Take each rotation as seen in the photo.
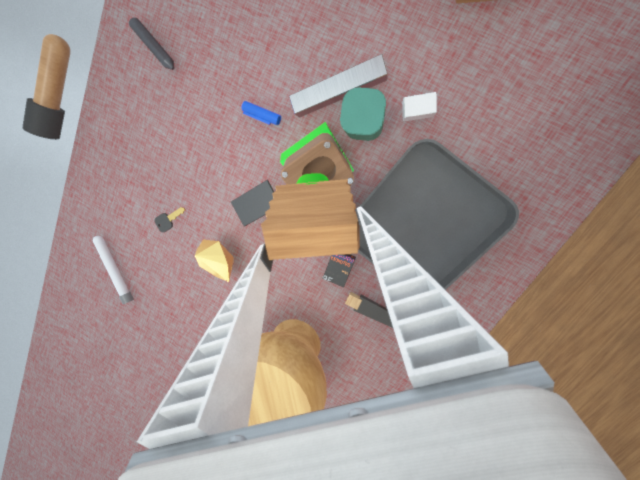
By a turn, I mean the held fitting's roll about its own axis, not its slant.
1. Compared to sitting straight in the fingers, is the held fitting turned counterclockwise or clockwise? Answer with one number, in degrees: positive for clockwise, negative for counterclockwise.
18.1
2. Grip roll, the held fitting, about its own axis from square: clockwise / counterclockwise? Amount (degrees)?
Clockwise, 18.1°
